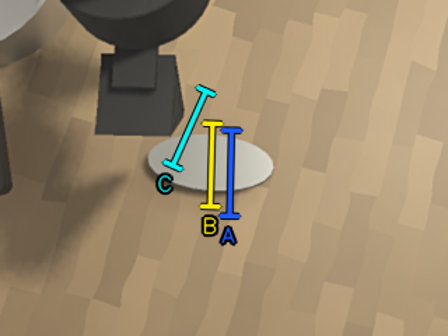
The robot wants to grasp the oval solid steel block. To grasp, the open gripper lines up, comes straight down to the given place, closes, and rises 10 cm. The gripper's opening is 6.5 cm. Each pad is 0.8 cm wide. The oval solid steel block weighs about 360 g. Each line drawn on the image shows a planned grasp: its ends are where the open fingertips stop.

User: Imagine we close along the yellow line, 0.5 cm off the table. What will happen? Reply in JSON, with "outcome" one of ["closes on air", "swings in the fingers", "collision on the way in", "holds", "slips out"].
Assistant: {"outcome": "holds"}
